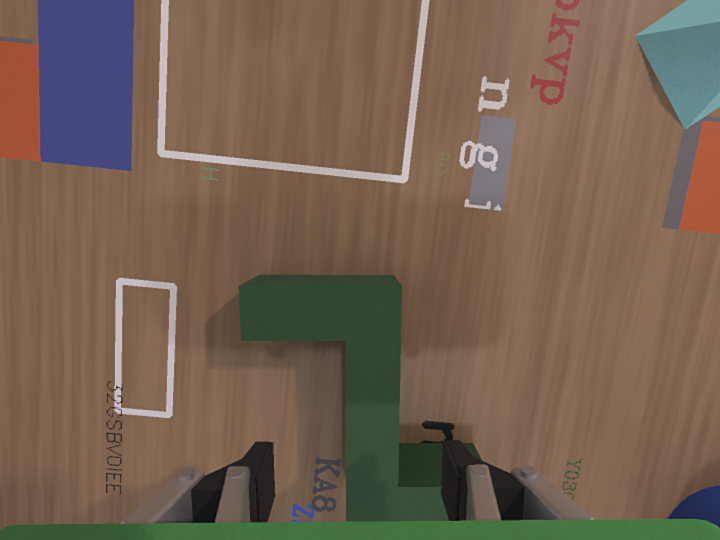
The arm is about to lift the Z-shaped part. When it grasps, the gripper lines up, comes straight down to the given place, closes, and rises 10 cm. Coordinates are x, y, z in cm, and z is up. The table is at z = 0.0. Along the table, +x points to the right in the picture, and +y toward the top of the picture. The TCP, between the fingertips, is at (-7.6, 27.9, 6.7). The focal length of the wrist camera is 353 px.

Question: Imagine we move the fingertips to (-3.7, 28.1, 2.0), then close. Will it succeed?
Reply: No.

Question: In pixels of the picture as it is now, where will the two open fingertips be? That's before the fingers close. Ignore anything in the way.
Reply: (375, 398) and (497, 397)
